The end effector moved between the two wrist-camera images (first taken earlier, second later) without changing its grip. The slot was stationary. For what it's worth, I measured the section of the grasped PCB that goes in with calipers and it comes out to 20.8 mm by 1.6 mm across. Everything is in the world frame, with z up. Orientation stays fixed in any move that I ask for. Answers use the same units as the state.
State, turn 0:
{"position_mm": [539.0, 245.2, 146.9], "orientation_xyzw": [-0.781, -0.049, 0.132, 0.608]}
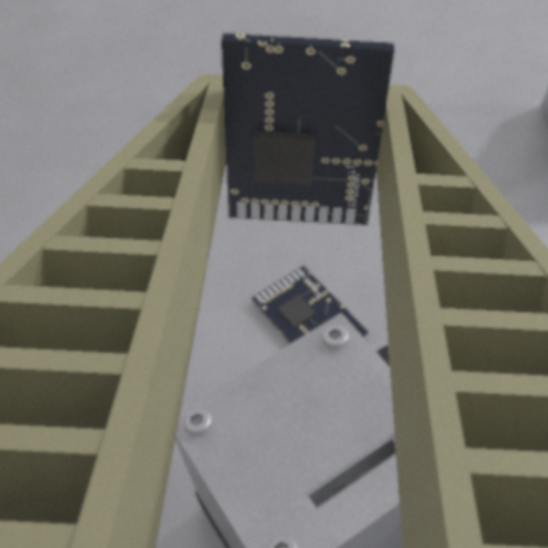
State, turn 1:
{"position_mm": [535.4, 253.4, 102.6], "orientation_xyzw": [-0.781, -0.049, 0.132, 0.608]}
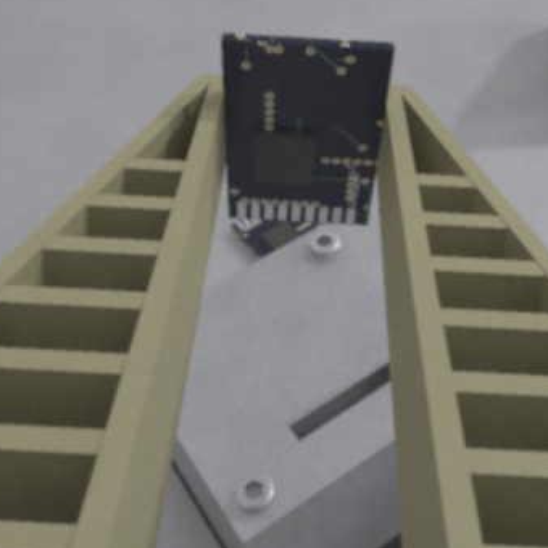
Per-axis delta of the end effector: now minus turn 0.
[-3.6, 8.2, -44.3]
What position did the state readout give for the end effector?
[535.4, 253.4, 102.6]
